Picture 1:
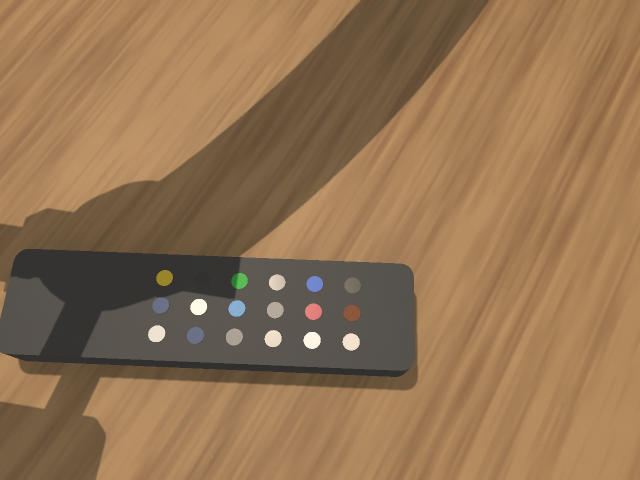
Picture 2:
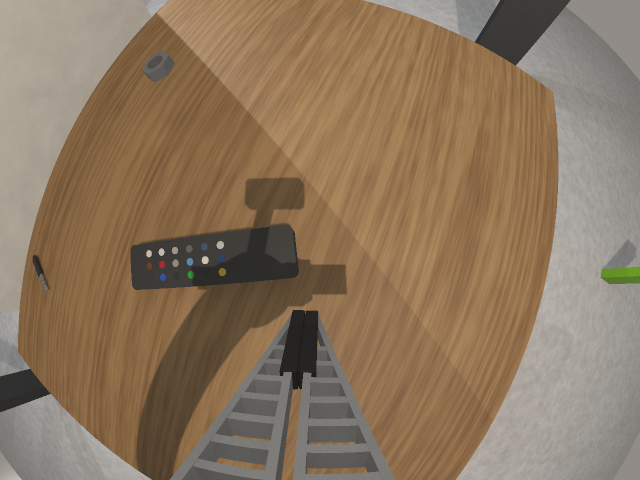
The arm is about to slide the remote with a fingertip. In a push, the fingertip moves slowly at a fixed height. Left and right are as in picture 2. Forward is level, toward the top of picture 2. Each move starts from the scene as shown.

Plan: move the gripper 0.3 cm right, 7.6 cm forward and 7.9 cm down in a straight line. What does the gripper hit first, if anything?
Nothing

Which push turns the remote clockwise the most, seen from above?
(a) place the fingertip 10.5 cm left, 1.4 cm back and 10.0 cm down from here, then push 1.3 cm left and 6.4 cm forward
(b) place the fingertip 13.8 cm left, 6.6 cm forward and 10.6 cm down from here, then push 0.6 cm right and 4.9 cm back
(a)

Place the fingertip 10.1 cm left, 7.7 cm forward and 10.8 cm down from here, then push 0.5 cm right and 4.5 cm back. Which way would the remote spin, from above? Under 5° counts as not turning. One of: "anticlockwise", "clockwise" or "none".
clockwise

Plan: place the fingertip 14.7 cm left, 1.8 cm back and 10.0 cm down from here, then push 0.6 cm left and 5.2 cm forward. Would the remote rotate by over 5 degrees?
Yes

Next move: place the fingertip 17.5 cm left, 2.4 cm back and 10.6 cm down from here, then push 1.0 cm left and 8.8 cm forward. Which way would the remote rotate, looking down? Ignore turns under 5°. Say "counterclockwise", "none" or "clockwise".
clockwise

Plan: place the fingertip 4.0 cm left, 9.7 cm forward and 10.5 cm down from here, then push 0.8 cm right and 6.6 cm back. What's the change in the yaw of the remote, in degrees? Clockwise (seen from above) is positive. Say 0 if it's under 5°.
21

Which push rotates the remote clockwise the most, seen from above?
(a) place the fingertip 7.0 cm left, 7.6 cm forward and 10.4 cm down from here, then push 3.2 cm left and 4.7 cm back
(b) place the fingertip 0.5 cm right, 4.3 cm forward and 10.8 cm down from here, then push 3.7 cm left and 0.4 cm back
(a)

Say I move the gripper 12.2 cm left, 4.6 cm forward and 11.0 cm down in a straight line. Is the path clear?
No.

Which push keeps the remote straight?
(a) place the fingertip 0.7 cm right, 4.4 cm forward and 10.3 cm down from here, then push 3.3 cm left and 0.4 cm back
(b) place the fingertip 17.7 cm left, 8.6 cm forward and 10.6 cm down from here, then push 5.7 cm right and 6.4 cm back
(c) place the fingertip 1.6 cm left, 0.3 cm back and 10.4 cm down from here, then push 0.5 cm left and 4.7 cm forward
(a)
